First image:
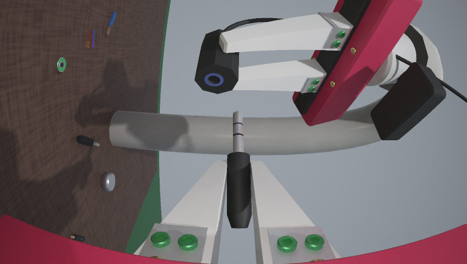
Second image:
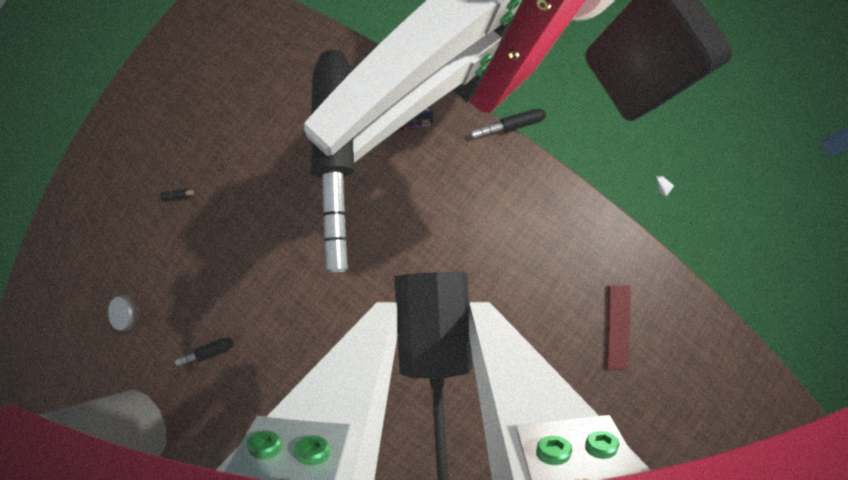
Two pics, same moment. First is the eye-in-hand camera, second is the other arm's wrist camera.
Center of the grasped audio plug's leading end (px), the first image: [237, 112]
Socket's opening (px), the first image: [213, 79]
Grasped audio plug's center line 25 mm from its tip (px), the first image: [238, 148]
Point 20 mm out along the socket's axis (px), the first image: [210, 109]
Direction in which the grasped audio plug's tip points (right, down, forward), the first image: [-0.01, -0.90, 0.44]
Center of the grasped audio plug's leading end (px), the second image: [336, 272]
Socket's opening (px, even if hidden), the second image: [431, 274]
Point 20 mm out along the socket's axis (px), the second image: [427, 214]
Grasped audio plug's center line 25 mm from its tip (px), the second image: [332, 188]
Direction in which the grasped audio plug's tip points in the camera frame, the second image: [0.08, 0.99, -0.07]
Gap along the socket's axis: 1.2 mm
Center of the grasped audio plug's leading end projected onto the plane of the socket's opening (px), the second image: [337, 276]
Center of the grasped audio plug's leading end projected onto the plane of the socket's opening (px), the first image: [237, 111]

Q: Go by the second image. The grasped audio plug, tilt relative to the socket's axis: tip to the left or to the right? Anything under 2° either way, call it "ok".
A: ok

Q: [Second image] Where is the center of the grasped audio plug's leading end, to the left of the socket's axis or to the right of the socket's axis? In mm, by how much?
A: 29.0 mm left

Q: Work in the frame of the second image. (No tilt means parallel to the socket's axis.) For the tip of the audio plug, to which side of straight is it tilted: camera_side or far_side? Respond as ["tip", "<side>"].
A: ["tip", "far_side"]

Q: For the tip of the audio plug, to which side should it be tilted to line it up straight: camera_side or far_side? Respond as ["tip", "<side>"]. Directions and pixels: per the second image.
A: ["tip", "camera_side"]

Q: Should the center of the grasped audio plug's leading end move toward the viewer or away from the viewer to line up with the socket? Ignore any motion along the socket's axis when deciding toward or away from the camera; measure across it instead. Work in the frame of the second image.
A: Away

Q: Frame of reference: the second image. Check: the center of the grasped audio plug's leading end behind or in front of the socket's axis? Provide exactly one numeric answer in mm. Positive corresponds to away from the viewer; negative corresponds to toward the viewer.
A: -13.9

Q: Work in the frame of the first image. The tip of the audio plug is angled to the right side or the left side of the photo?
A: It is angled to the left side.

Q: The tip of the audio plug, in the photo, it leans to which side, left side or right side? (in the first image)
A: left
